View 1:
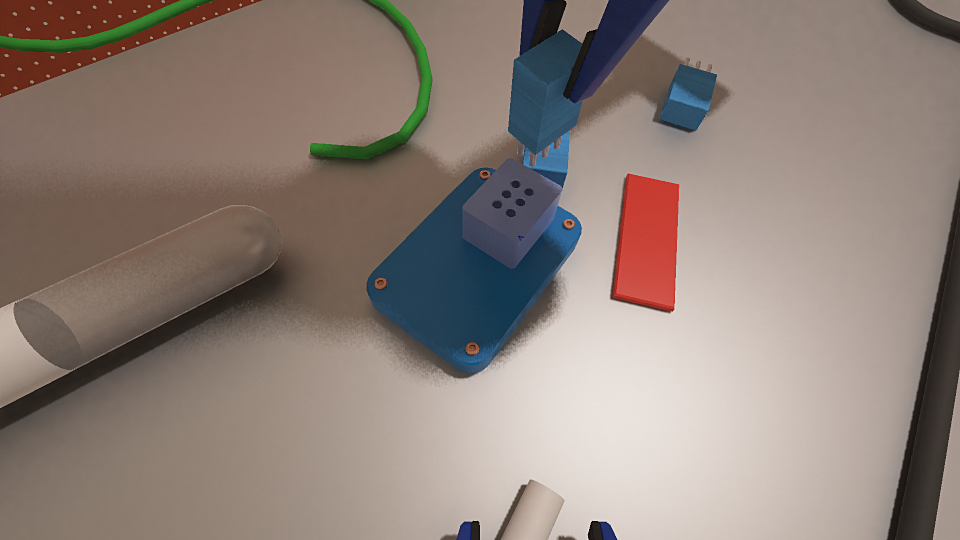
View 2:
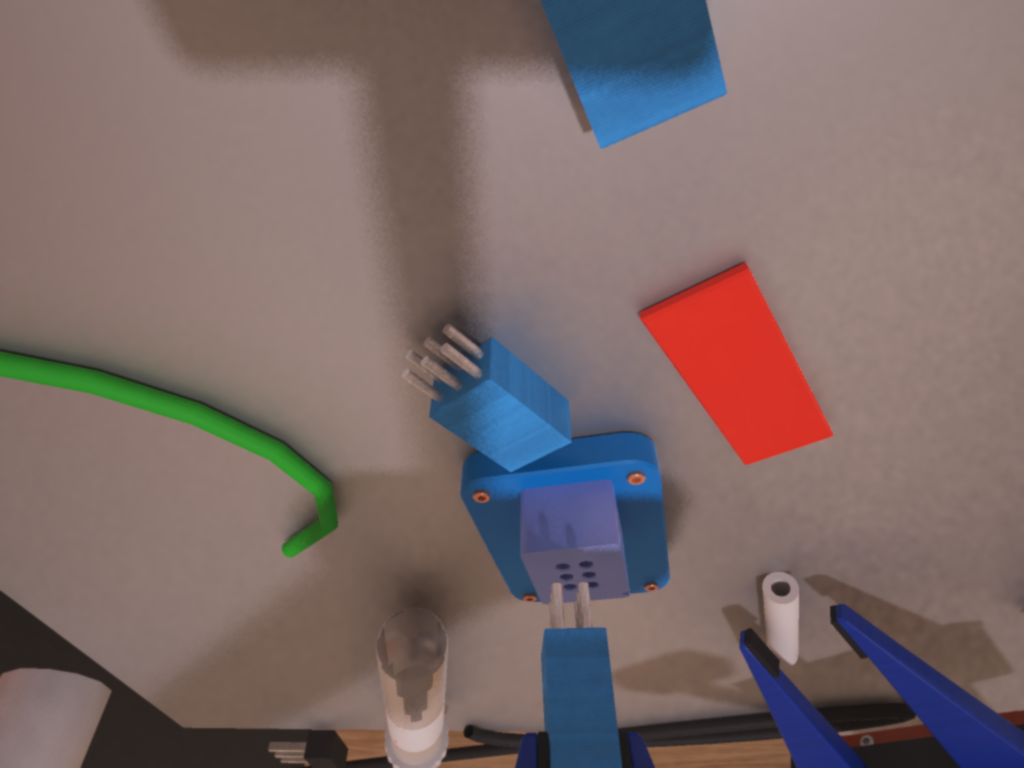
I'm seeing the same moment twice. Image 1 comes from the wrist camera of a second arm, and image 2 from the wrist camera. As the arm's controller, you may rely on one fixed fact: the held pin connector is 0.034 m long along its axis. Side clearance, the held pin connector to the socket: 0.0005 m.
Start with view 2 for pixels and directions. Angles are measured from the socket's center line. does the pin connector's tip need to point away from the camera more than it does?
yes

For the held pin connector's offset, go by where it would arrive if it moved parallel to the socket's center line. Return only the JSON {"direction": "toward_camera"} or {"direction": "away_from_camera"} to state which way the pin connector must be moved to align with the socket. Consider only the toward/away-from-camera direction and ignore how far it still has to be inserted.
{"direction": "away_from_camera"}

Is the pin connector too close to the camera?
Yes.

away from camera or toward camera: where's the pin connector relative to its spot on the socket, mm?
toward camera, 12.6 mm

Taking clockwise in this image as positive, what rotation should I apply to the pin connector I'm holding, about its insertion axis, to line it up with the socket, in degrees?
-12.7°

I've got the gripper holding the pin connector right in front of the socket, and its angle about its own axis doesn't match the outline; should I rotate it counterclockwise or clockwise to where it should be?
Rotate it 12.7° counterclockwise.

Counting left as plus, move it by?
-2.3 mm

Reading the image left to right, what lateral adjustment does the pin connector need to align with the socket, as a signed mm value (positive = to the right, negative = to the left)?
+2.3 mm
